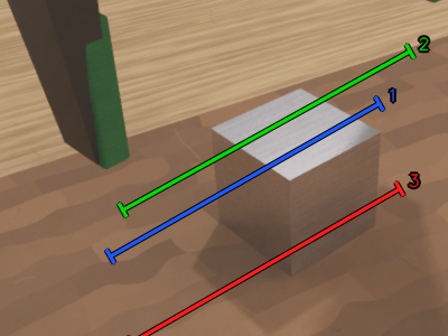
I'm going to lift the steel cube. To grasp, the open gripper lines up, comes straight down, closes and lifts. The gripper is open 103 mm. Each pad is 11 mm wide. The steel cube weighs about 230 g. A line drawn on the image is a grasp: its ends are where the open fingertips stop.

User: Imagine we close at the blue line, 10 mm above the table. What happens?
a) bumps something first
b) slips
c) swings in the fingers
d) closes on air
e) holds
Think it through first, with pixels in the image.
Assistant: Open fingertips: (110, 256) and (379, 103)
Way in: clear.
The fingers overlap it by 21 mm from their tips.
Width at the pads: 30 mm
Once gripped, the pads press on it head-on.
Weight: about 230 g
Center of mass: (296, 178), 14 mm horizontally from the middle of where it's gripped
The pads can hold that.
Answer: e
